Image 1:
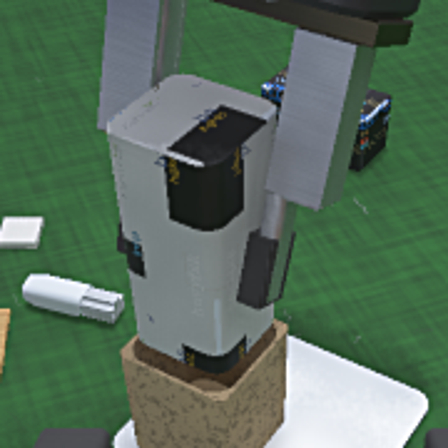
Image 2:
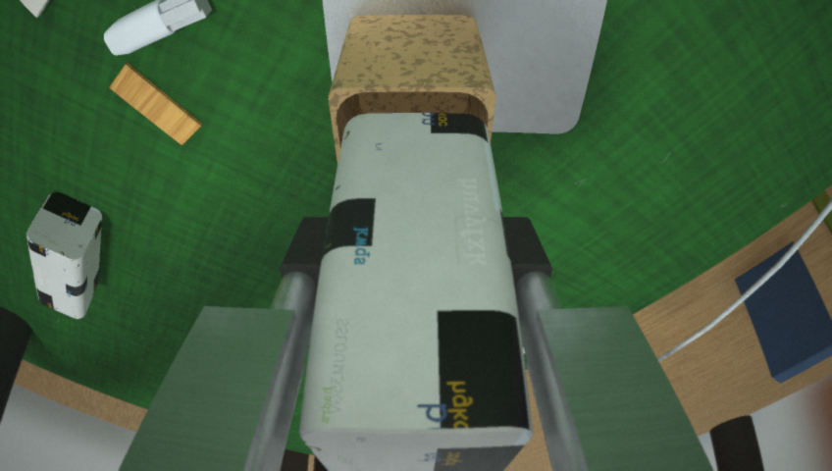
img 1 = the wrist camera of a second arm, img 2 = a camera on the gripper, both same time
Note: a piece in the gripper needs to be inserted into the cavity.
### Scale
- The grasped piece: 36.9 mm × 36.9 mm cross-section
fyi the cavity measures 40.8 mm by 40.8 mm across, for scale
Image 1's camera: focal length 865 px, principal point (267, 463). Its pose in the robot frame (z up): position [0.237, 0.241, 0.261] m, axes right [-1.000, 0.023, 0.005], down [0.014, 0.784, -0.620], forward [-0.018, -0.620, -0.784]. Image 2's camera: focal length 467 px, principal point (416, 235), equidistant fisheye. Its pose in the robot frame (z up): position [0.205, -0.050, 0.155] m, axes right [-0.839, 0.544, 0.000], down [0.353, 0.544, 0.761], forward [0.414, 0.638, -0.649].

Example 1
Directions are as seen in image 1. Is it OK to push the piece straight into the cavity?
Yes. It's lined up and straight, so slide it straight in.
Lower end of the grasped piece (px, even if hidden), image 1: (206, 326)
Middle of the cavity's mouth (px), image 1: (205, 339)
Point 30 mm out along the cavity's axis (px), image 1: (200, 271)
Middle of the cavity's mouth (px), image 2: (412, 152)
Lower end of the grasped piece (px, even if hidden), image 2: (415, 167)
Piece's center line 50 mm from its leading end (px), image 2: (416, 330)
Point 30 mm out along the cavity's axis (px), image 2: (411, 232)
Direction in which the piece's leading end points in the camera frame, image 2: [0.00, -0.76, 0.65]
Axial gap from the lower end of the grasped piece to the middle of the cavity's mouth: 6.4 mm
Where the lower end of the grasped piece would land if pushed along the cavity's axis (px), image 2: (415, 152)
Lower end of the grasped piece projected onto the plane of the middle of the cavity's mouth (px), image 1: (207, 340)
